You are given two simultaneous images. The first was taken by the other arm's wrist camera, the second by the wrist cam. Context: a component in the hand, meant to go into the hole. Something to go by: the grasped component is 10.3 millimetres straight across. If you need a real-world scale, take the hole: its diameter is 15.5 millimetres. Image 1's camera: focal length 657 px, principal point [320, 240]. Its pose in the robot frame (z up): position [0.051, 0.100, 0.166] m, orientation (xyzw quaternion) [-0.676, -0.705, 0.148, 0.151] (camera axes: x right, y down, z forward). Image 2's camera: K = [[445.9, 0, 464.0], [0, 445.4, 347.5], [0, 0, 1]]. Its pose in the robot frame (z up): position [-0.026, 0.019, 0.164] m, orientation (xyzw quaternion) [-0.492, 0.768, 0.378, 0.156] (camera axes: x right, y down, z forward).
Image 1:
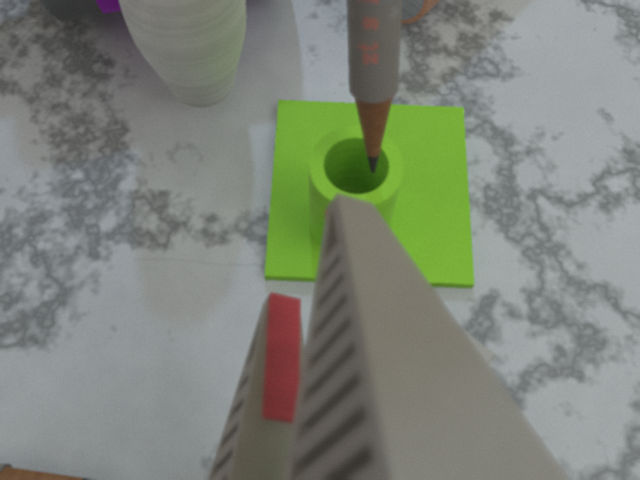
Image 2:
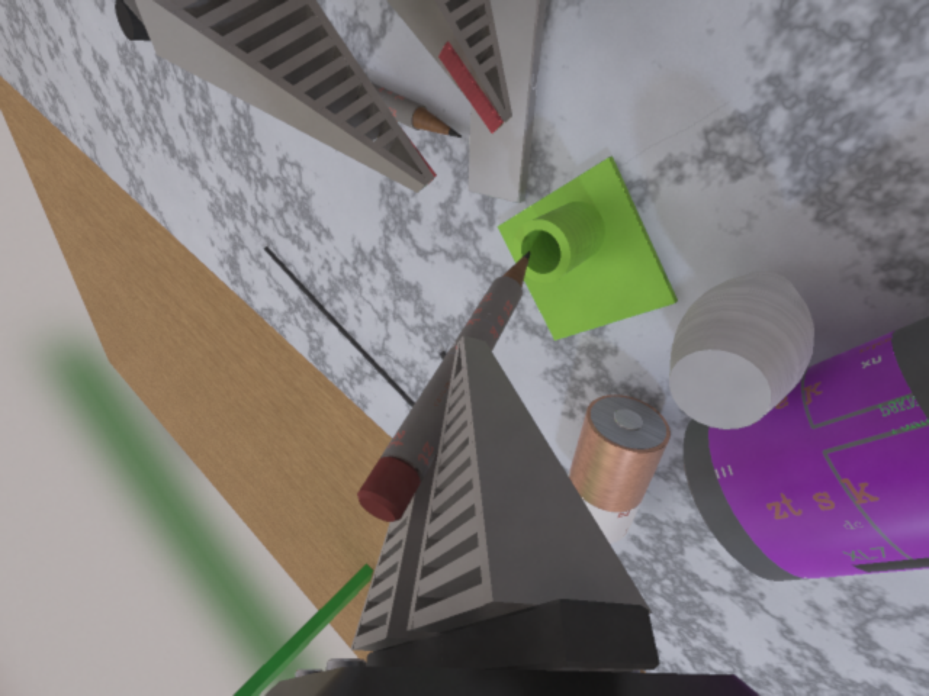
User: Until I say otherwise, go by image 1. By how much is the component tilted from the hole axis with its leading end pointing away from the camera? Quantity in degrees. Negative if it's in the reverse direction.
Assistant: -16.6
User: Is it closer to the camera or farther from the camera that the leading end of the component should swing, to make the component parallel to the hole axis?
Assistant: Farther
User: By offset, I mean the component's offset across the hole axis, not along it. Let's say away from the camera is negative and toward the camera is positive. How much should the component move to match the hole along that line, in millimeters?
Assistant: -1.2 mm
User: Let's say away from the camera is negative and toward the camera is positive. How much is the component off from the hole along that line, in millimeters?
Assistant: +1.2 mm
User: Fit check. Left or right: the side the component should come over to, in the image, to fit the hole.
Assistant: Left
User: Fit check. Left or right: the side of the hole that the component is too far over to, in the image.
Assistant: Right
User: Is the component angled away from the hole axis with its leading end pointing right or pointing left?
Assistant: Right
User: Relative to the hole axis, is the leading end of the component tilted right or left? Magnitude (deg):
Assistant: Right, 6.4 degrees
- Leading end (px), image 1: [373, 171]
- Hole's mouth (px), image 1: [356, 165]
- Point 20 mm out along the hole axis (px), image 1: [362, 115]
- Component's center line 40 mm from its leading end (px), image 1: [374, 14]
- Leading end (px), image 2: [529, 252]
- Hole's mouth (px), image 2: [540, 252]
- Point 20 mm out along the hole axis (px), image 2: [508, 270]
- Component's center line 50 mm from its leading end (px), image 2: [474, 344]
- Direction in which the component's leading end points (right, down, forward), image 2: [0.39, -0.65, 0.65]
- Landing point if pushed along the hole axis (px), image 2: [529, 252]
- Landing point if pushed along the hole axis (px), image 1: [372, 172]
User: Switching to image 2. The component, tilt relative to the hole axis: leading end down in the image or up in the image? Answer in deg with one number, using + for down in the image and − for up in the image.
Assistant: -17.3
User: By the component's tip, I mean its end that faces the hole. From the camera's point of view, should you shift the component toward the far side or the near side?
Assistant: The near side
